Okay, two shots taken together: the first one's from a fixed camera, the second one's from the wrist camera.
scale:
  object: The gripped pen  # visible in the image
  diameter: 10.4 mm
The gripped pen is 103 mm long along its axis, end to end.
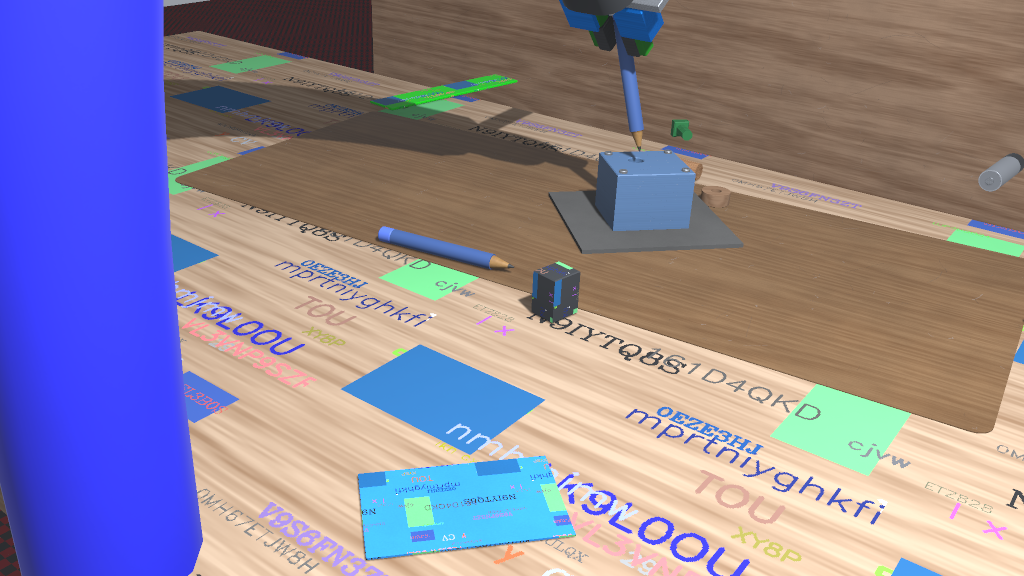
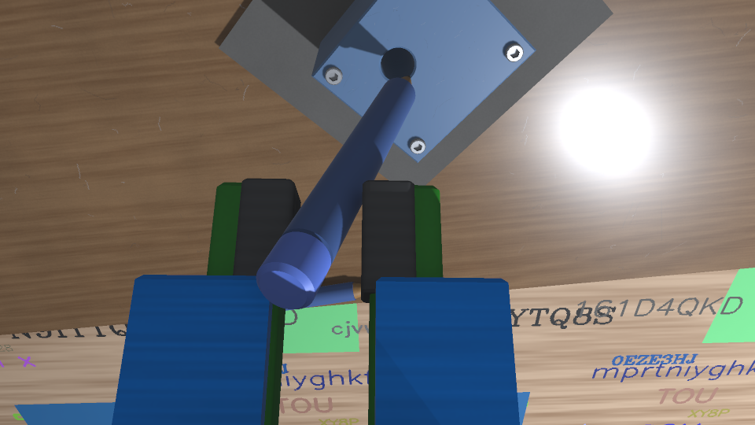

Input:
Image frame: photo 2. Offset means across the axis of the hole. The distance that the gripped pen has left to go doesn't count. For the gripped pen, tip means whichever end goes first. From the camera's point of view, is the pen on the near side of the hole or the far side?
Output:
The far side.
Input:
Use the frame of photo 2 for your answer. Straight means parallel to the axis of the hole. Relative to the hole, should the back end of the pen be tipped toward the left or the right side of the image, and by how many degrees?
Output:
Toward the right side, 15.3 degrees
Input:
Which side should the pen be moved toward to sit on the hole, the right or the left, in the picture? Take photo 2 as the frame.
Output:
left
